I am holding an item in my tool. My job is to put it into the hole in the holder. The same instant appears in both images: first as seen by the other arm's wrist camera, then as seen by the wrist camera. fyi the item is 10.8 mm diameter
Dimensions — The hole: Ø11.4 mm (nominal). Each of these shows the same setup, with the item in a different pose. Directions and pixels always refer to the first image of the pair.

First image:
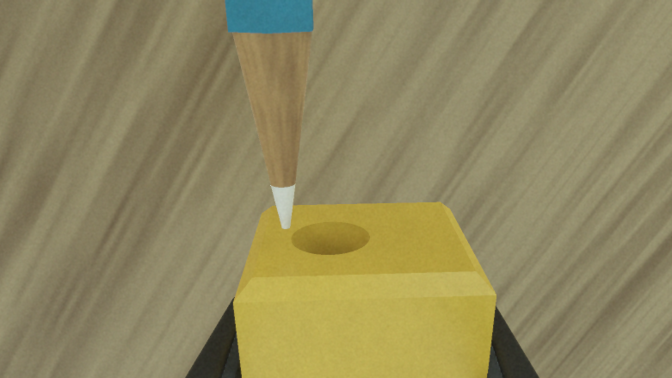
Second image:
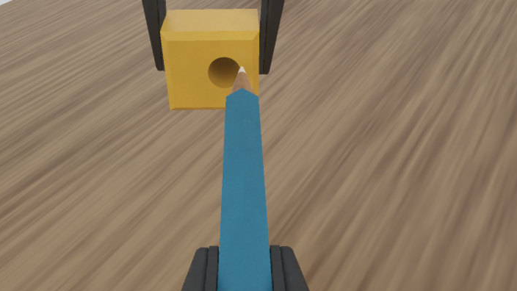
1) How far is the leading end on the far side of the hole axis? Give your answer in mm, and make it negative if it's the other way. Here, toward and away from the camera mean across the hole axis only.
-2.7
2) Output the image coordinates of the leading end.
(286, 227)
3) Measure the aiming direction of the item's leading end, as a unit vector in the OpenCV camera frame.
[0.00, 0.91, 0.41]

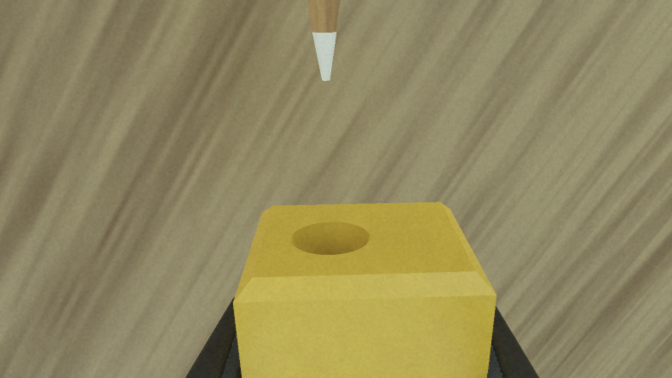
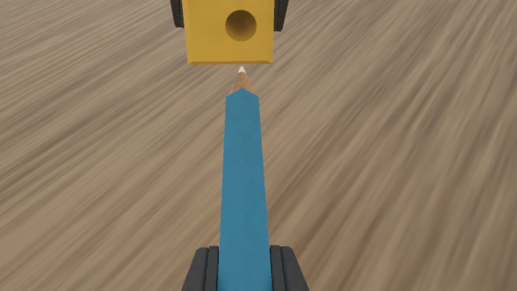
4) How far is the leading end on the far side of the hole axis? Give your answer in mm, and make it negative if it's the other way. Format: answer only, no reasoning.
+6.4
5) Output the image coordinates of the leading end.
(325, 80)
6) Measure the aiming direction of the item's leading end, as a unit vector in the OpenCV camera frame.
[0.00, 0.91, 0.41]

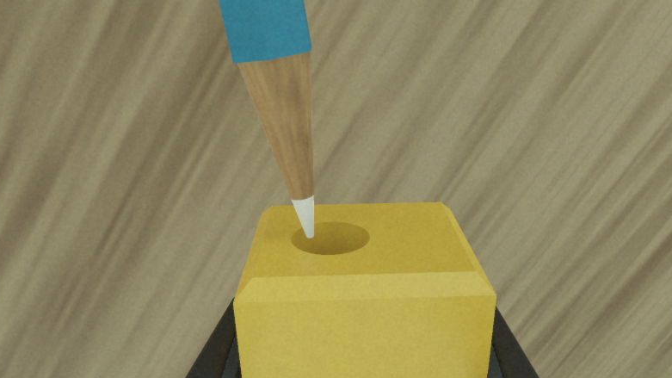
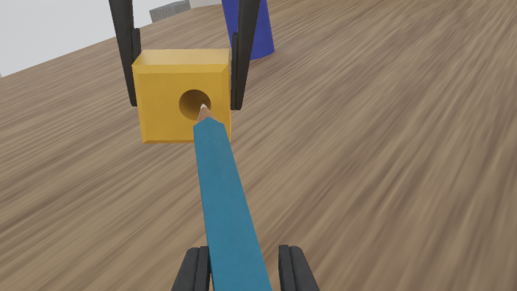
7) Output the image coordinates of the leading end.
(310, 236)
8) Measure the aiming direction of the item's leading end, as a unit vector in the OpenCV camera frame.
[0.14, 0.90, 0.41]

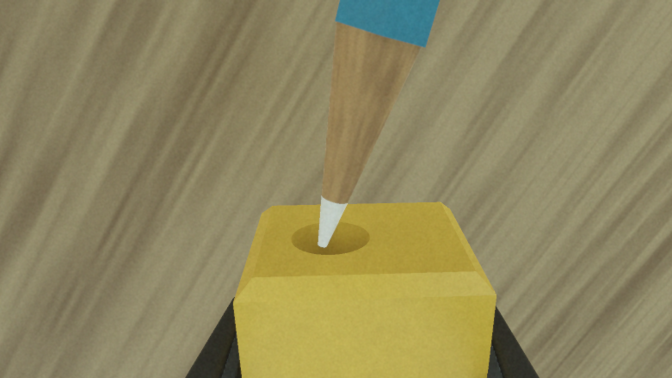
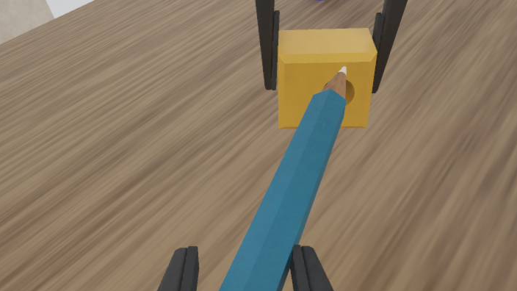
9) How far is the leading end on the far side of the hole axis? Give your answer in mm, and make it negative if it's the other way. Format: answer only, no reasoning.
-11.3
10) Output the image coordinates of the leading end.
(322, 245)
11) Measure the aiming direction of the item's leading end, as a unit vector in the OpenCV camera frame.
[-0.27, 0.89, 0.38]

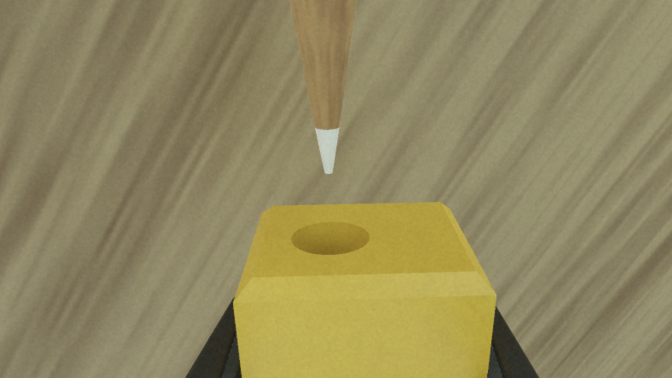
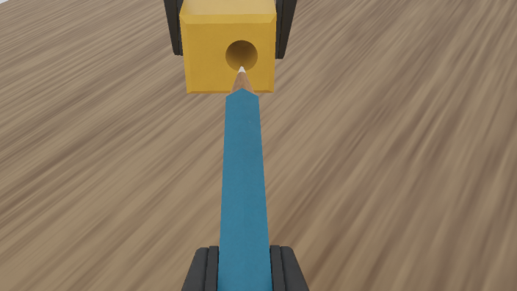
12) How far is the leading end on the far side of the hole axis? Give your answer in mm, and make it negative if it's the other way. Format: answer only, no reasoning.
0.0
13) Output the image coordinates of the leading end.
(328, 172)
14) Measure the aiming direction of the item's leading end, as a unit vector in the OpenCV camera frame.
[0.00, 0.91, 0.41]

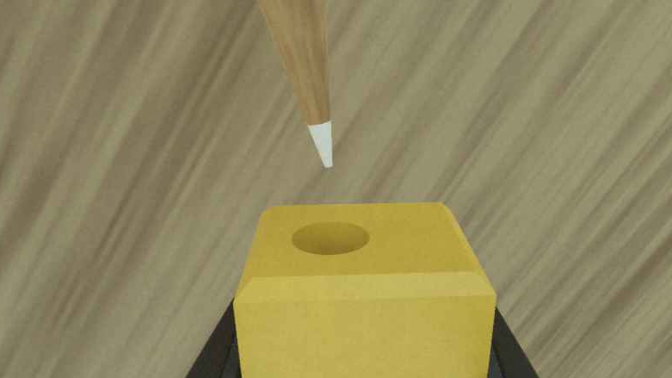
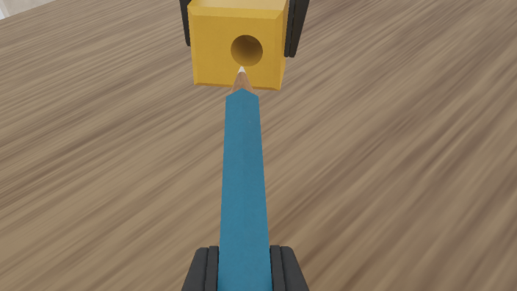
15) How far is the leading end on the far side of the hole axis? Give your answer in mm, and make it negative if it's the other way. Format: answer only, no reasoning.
+1.7
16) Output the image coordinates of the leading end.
(328, 166)
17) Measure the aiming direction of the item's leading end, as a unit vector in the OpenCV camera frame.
[0.18, 0.89, 0.41]
